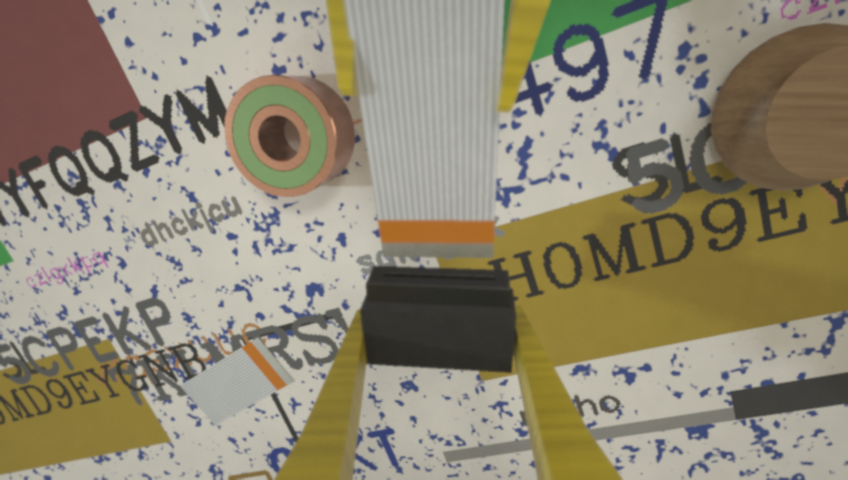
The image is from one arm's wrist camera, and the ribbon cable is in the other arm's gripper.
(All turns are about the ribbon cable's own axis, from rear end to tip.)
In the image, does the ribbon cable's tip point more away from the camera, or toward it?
Away
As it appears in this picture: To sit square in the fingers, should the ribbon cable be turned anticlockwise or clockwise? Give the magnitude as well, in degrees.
Clockwise, 2.2°
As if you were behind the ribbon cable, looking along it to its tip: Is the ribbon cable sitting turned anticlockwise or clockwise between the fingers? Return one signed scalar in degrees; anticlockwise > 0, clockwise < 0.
+2.2
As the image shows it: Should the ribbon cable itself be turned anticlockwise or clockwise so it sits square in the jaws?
Clockwise
